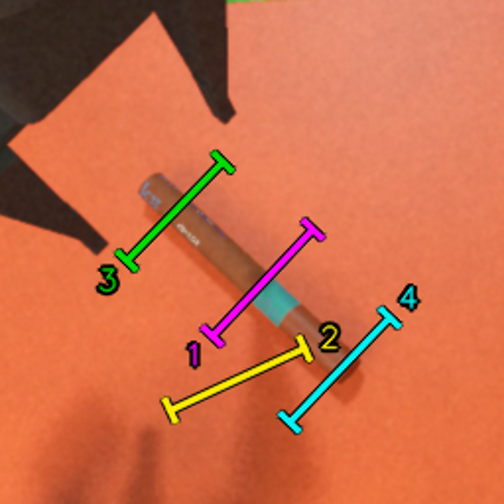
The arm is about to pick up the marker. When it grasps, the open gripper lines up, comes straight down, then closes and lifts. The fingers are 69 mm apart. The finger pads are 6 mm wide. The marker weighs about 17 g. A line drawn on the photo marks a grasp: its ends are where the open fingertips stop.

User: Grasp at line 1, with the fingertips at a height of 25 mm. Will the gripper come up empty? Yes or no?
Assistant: Yes
